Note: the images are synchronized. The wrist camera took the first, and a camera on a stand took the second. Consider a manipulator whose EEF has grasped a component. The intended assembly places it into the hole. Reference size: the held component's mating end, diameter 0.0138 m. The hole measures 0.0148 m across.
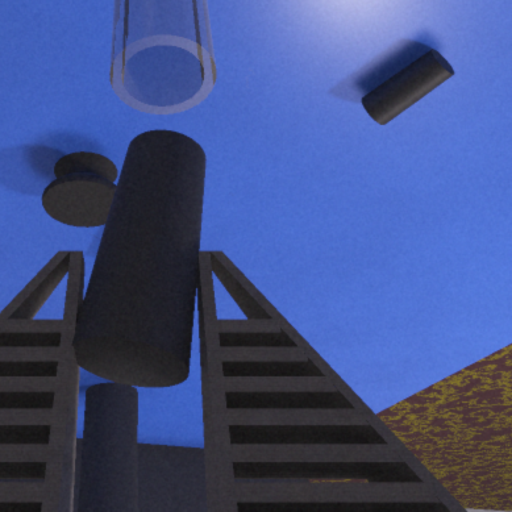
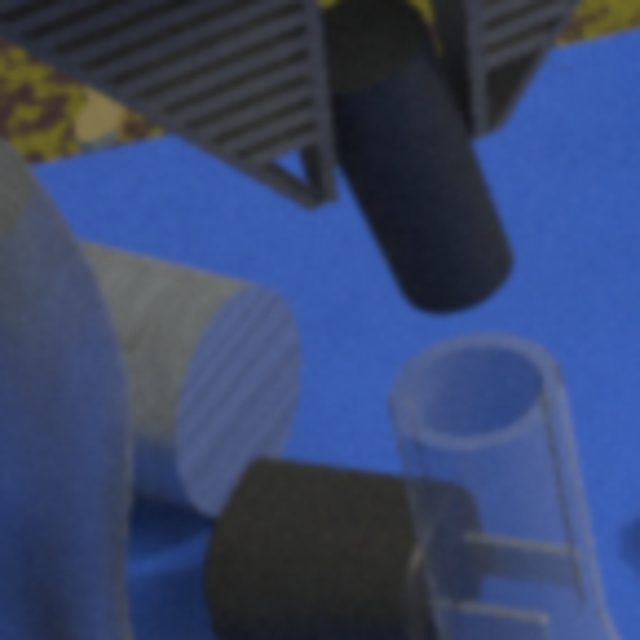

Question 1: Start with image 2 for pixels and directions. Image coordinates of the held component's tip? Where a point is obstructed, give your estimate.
(456,271)
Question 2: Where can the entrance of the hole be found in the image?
(475,390)
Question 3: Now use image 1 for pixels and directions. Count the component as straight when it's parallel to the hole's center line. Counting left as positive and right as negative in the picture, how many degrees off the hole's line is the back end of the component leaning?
9.5°
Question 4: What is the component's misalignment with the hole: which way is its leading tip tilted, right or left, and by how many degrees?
Right, 9.5 degrees
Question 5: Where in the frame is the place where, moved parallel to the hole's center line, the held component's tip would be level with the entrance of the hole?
(163,82)
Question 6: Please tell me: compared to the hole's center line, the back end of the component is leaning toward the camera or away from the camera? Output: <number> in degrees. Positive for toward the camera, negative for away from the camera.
0.8
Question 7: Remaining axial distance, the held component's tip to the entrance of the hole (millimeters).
17.5 mm
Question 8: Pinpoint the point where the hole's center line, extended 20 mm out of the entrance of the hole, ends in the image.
(166,164)
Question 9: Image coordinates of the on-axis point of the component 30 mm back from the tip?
(132,340)
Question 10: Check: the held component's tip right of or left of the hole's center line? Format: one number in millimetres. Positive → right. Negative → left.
0.1
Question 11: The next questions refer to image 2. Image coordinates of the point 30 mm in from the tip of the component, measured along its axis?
(366,63)
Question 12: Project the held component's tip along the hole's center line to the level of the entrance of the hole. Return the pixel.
(481,395)
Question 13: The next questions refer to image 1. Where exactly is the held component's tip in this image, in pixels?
(166,156)
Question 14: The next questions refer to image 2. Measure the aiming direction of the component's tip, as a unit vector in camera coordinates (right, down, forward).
[0.21, 0.58, 0.79]
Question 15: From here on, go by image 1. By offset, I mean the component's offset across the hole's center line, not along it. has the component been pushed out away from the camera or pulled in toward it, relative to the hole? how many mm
pushed out away from the camera, 1.2 mm
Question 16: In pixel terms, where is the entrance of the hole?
(163,77)
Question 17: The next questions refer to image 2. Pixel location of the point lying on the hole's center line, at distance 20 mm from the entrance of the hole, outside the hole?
(446,247)
